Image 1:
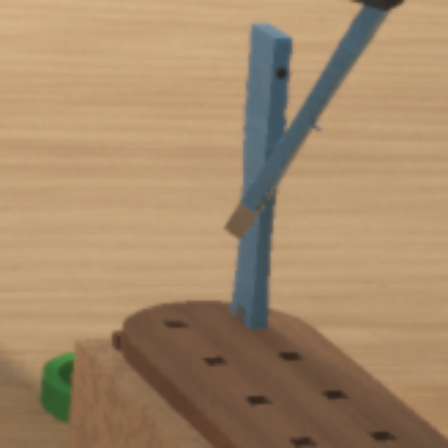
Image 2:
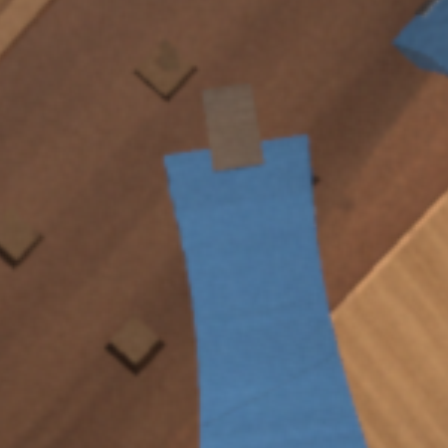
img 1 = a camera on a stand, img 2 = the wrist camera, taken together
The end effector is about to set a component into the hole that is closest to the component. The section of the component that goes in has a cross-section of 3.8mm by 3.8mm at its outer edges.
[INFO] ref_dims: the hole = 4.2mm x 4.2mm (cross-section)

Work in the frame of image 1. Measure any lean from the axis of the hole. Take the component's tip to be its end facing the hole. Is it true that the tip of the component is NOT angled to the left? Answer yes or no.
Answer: no
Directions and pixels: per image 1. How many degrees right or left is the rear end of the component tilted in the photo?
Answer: 25° right.
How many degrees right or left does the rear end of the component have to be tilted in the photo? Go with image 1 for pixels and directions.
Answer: 25° left.
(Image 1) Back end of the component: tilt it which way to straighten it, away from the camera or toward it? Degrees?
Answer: Away from the camera, 10°
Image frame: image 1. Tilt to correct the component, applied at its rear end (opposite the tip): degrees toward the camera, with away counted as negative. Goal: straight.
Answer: -10°
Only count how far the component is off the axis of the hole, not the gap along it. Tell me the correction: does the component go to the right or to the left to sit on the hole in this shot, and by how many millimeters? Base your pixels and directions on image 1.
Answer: To the left, 1.7 millimeters
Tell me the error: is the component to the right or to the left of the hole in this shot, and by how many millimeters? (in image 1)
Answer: To the right, 1.7 millimeters
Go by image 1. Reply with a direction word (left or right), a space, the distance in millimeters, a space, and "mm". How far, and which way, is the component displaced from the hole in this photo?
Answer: right 1.7 mm
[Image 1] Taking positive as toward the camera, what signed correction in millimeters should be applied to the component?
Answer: +3.8 mm
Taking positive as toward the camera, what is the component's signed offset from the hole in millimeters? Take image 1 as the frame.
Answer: -3.8 mm
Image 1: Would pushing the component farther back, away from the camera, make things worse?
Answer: Yes
